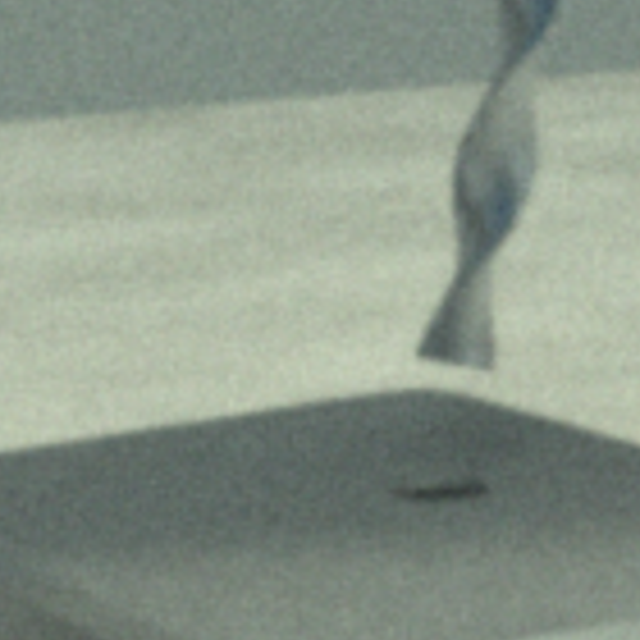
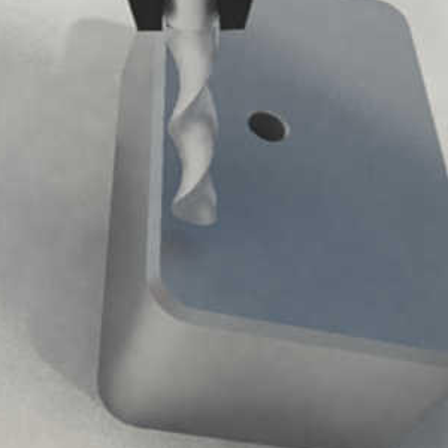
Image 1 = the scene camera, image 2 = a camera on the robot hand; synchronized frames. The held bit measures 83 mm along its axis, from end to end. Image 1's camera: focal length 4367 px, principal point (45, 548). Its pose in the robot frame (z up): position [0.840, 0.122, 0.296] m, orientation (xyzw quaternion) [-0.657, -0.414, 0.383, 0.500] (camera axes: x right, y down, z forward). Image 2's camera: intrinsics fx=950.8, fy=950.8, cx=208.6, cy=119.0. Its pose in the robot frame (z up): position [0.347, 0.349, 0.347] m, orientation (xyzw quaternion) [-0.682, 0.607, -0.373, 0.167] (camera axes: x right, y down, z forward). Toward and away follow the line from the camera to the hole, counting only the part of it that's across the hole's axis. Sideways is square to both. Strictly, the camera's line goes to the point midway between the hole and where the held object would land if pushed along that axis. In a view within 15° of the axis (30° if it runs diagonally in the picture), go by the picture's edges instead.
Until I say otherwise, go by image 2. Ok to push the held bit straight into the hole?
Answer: Not yet. Tilt the held bit's top 16 degrees right and 7 degrees away from the camera, pivoting on its leading end. Shift the held bit 5.0 mm right and 37.1 mm away from the camera. Then guide it straight in.
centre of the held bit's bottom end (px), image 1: (454, 364)
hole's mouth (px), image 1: (443, 489)
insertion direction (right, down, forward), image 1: [0.09, 0.97, 0.21]
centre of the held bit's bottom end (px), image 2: (194, 215)
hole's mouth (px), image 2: (268, 124)
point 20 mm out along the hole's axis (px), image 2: (303, 56)
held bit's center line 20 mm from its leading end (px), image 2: (192, 138)
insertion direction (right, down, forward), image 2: [-0.31, 0.68, 0.67]
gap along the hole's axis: 4.8 mm
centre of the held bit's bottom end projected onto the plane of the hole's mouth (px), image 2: (186, 231)
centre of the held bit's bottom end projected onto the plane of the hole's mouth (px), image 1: (458, 411)
